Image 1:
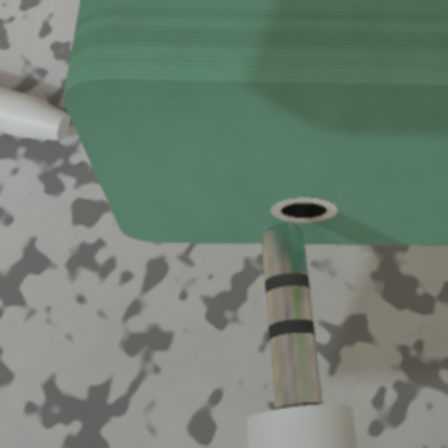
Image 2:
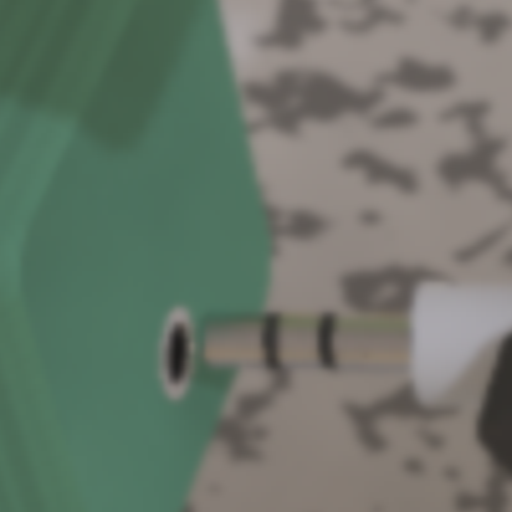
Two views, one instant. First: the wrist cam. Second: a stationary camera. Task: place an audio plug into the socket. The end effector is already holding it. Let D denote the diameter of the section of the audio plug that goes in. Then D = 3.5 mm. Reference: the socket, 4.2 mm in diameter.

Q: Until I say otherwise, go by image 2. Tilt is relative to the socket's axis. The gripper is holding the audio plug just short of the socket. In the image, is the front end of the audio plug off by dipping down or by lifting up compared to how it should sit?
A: down
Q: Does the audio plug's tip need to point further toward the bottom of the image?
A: No
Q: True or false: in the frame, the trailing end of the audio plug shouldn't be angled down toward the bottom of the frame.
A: False
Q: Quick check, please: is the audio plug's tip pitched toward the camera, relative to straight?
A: Yes
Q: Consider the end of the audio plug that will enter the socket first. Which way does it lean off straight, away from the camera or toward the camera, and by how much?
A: Toward the camera, 3°
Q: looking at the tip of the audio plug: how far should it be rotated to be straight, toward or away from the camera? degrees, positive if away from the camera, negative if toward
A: +3°
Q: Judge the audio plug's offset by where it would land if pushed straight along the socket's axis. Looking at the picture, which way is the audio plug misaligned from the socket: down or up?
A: Up
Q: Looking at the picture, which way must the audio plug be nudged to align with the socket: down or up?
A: Down
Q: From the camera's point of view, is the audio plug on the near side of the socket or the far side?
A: The near side.
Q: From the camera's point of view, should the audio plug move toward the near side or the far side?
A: Toward the far side.
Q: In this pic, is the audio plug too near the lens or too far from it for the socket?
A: Too near
